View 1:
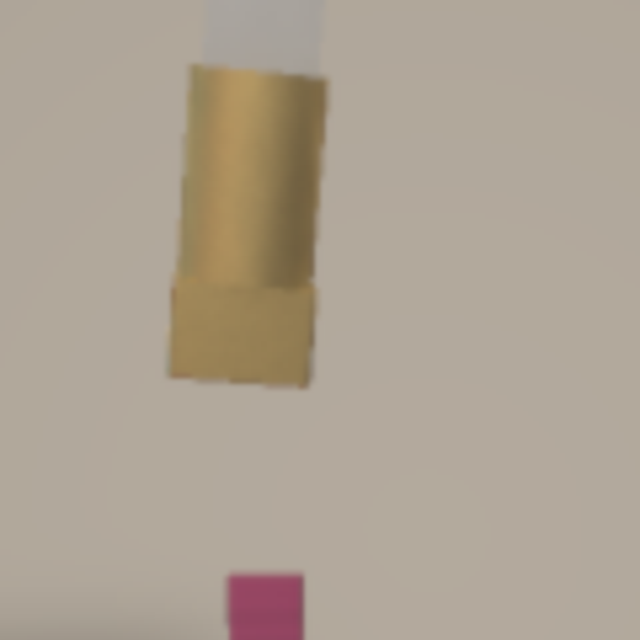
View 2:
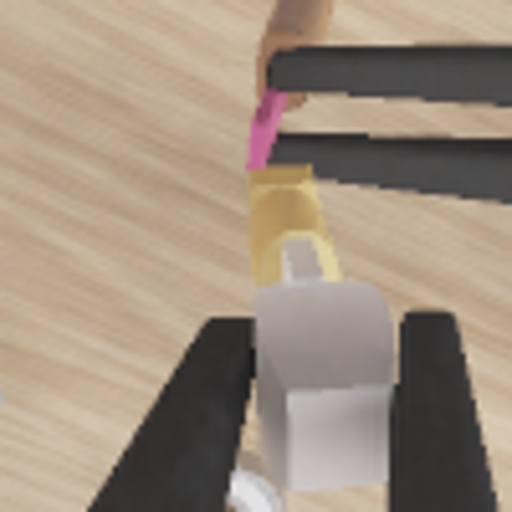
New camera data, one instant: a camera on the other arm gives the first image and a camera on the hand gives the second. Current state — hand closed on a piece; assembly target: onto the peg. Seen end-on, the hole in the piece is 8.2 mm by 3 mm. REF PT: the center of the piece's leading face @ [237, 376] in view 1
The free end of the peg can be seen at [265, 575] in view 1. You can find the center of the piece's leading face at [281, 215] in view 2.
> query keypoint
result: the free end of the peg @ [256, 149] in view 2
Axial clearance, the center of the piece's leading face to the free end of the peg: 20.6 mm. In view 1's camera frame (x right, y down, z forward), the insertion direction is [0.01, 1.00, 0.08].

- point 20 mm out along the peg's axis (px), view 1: [263, 382]
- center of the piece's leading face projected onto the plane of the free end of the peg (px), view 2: [294, 166]
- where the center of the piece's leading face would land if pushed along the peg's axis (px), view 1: [240, 581]
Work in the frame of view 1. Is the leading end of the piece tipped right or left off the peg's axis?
left
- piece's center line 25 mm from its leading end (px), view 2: [295, 271]
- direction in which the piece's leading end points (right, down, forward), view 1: [-0.10, 0.97, 0.24]
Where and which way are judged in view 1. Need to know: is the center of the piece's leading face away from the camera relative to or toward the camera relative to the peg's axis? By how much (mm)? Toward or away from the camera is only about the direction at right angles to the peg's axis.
toward, 5.6 mm
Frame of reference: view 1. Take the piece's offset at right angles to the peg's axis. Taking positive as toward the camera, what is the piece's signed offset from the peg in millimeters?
+5.6 mm
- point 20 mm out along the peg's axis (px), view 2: [240, 195]
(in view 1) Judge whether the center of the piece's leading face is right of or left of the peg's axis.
left
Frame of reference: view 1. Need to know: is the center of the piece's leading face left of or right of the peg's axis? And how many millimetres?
left, 2.6 mm
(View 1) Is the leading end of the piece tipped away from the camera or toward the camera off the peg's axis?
away
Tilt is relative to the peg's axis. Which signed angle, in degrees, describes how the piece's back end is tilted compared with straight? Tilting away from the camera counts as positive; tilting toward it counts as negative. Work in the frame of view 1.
-10°
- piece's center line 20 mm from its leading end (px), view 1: [252, 173]
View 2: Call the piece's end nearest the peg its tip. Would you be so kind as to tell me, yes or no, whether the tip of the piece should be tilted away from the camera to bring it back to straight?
No
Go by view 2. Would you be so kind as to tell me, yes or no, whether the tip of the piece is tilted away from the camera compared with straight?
Yes
